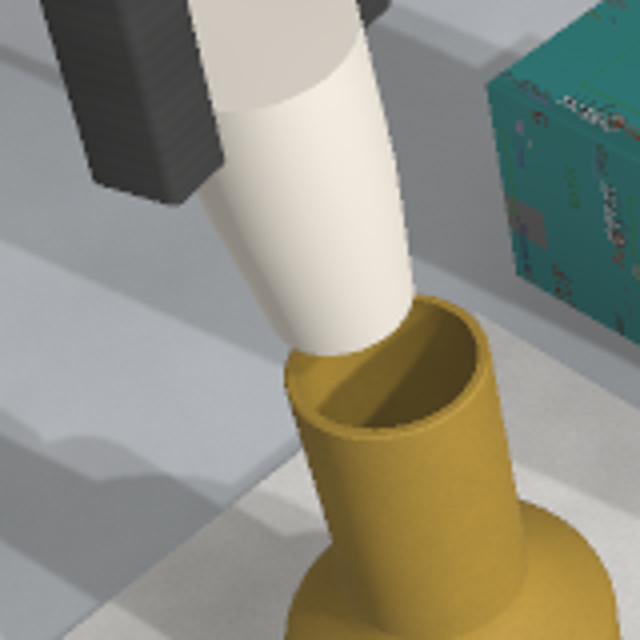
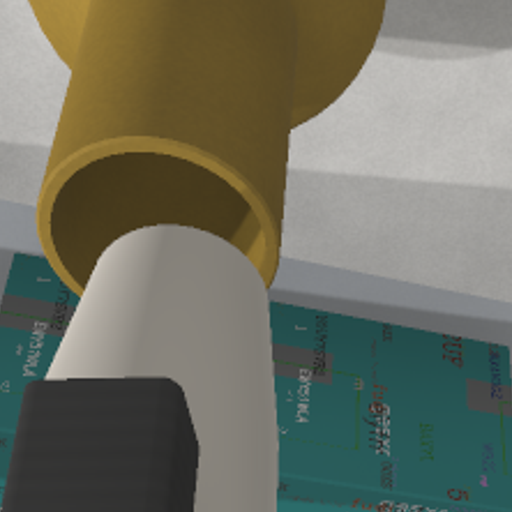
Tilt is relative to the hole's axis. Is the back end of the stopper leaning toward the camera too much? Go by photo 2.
Yes
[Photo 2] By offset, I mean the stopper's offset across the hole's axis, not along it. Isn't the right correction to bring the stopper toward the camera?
No
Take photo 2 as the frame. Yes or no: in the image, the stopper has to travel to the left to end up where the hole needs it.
Yes
